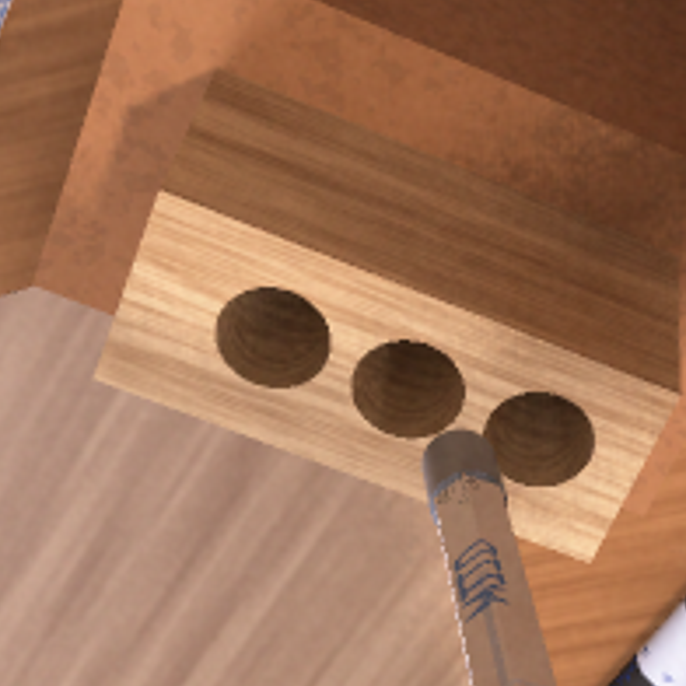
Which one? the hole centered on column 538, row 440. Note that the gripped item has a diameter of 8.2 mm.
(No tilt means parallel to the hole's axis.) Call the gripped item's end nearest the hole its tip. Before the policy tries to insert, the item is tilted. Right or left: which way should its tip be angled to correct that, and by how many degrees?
Right, 10 degrees
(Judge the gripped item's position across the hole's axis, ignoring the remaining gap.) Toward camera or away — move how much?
4.0 mm away from the camera.
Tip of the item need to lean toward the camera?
Yes
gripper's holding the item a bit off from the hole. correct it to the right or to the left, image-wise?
to the right
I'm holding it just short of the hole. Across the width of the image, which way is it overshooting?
To the left.
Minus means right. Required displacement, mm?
-8.9 mm
